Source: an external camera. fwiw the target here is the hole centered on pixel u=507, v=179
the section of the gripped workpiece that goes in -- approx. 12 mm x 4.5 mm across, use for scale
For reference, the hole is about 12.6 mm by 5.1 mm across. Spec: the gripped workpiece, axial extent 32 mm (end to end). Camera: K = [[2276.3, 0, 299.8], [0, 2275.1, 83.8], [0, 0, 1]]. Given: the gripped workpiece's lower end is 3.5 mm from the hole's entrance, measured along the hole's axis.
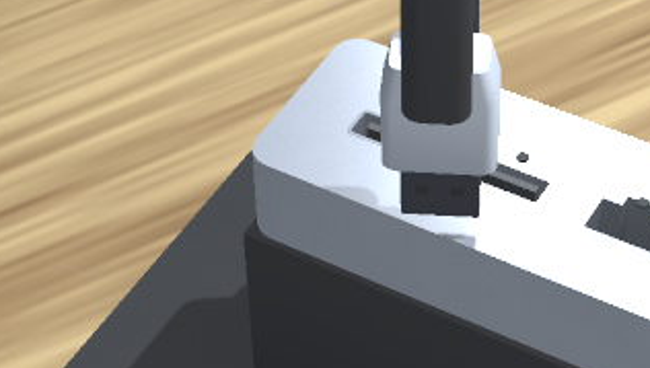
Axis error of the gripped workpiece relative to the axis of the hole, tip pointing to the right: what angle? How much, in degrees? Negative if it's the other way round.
0
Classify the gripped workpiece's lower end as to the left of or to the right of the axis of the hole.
Left
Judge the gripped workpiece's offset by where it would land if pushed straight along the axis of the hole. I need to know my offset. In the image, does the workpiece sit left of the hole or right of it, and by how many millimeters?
Left of it, 10.2 mm
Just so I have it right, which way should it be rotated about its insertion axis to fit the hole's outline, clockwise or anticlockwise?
Clockwise
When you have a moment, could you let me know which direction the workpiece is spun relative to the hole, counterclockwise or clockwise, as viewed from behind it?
Counterclockwise
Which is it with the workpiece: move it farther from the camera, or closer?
Move it farther from the camera, 9.6 mm.
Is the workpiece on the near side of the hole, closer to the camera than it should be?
Yes
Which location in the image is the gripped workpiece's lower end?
(440, 206)
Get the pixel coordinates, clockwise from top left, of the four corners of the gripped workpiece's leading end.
(403, 193), (480, 197), (478, 218), (400, 214)
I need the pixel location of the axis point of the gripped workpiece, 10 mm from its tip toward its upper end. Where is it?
(440, 160)
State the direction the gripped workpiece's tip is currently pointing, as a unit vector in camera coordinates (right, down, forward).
[0.04, 0.73, 0.69]
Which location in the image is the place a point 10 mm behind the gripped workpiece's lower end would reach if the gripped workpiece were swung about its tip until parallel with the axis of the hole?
(441, 159)
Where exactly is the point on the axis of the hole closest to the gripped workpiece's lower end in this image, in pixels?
(507, 163)
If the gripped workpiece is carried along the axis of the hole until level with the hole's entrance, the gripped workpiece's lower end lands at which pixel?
(440, 221)
